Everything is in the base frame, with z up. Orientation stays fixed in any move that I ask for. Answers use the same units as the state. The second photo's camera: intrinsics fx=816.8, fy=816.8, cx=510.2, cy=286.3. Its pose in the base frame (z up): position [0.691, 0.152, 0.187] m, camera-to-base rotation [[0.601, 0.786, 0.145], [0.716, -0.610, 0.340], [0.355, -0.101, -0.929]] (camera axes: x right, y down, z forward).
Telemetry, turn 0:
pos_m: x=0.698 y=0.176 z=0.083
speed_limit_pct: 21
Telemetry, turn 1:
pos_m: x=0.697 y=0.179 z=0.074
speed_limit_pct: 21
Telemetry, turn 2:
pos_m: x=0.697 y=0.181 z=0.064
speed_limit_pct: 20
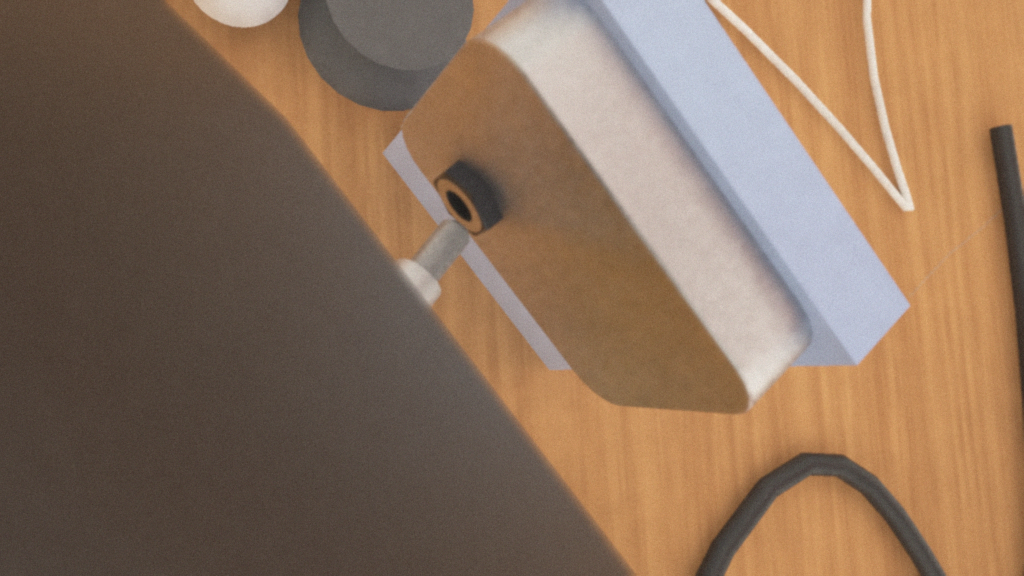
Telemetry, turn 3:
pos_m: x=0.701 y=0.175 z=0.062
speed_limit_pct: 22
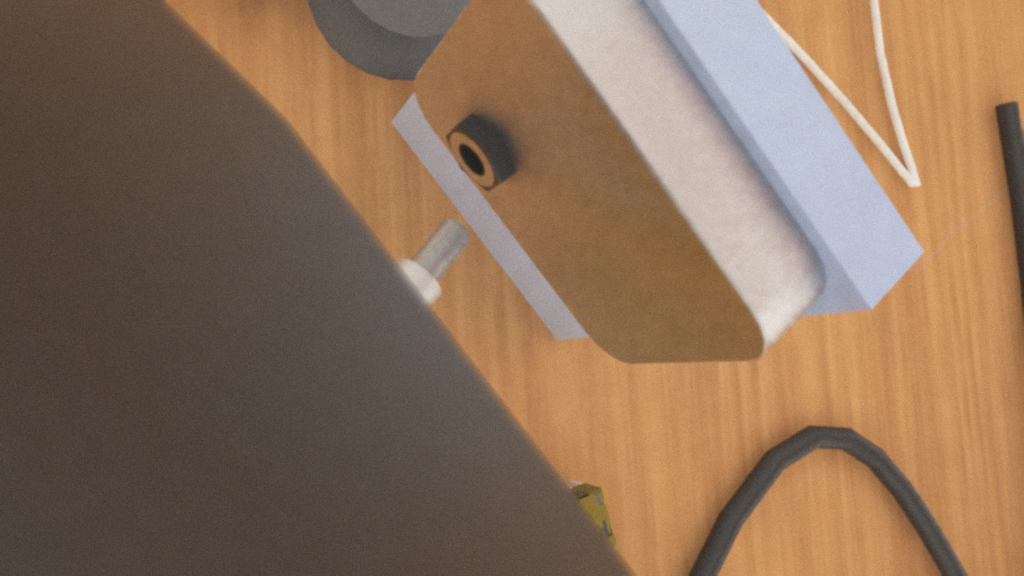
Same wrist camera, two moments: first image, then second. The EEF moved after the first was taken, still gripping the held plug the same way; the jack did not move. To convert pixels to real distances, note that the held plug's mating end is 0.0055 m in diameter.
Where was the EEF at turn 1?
x=0.697 y=0.179 z=0.074
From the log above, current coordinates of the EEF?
x=0.701 y=0.175 z=0.062
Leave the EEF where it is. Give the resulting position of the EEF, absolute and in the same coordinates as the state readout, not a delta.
x=0.701 y=0.175 z=0.062
